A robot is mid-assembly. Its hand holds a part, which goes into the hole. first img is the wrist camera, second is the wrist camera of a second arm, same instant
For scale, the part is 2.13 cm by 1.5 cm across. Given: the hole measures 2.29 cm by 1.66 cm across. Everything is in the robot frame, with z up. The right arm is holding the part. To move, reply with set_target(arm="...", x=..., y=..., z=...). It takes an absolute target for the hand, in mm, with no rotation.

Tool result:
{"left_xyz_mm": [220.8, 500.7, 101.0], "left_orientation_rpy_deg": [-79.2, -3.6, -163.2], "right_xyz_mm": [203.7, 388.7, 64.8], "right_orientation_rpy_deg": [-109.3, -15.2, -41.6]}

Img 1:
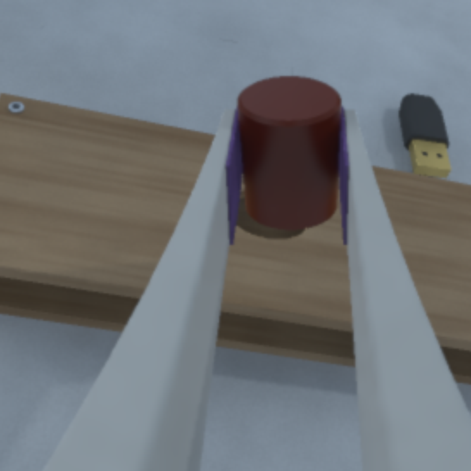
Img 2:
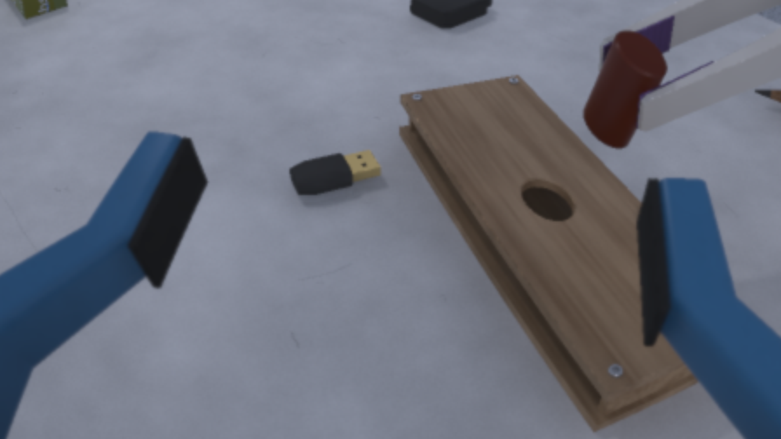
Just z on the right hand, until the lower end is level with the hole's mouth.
set_target(arm="right", x=203.7, y=388.7, z=39.1)
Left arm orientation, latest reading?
[-79.2, -3.6, -163.2]
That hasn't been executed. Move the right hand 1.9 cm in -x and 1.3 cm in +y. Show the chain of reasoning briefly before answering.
Now at [203.7, 388.7, 64.8]
Move by [-19.0, 13.0, 0.0]
x: 203.7 - 19.0 = 184.7
y: 388.7 + 13.0 = 401.7
z: 64.8 + 0.0 = 64.8
=> set_target(arm="right", x=184.7, y=401.7, z=64.8)
